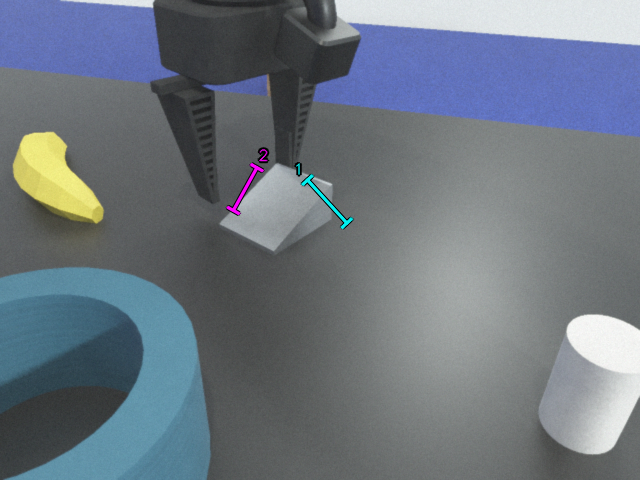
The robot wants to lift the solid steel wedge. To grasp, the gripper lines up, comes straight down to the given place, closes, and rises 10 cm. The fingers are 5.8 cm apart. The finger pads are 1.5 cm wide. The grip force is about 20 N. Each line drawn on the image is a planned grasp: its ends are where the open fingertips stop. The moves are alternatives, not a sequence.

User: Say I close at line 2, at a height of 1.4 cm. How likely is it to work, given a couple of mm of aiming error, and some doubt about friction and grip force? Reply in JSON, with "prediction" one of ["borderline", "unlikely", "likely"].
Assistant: {"prediction": "unlikely"}

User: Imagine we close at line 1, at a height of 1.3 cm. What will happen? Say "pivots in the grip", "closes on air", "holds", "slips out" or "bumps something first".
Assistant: slips out
